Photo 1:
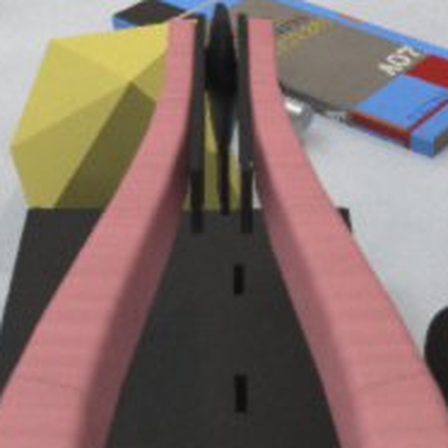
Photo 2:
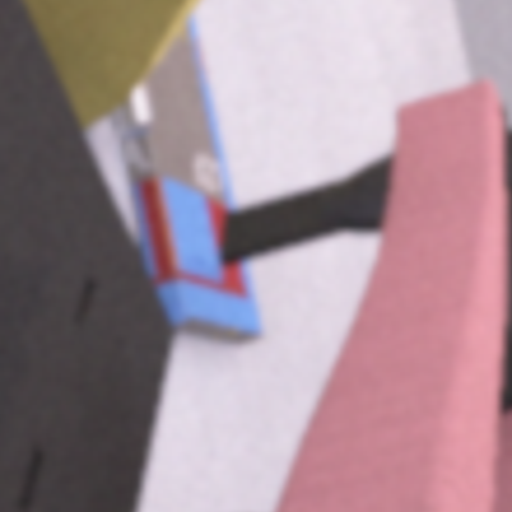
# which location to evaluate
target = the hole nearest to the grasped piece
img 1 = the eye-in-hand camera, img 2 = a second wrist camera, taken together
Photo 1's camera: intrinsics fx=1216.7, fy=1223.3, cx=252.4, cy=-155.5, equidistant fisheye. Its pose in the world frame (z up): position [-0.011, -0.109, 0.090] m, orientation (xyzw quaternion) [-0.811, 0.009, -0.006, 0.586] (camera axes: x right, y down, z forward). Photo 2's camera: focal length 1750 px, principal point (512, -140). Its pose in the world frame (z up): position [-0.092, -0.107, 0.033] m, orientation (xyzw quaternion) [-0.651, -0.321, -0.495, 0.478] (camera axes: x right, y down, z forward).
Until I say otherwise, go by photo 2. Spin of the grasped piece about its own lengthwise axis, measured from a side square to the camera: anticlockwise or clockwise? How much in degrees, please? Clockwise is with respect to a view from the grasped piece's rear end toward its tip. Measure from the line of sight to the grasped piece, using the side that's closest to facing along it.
Hard to tell from this view: probably between 18° anticlockwise and 47° anticlockwise. A closer look or another angle would help.
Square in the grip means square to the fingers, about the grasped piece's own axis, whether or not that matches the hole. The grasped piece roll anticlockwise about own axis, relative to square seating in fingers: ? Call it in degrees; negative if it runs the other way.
6
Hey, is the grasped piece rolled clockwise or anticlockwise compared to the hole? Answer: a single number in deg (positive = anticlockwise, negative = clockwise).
6
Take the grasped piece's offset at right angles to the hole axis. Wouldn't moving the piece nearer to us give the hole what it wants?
No
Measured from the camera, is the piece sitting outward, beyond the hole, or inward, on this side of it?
Inward
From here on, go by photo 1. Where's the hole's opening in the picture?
(239, 278)
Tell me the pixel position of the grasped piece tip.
(223, 201)
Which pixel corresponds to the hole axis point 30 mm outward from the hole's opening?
(238, 111)
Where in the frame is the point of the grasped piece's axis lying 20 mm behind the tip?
(222, 86)
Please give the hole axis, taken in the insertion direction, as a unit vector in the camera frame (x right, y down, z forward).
[0.00, 0.95, 0.31]
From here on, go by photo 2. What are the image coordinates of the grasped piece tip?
(223, 239)
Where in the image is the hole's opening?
(86, 302)
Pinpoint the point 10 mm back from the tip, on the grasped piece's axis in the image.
(322, 211)
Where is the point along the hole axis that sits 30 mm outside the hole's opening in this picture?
(382, 210)
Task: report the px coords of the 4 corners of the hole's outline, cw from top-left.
(90, 273), (96, 286), (83, 332), (76, 318)
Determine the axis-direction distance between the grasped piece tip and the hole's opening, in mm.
14.8
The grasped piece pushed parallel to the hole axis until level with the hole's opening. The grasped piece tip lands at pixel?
(77, 285)
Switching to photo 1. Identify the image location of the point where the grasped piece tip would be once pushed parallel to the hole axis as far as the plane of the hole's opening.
(224, 279)
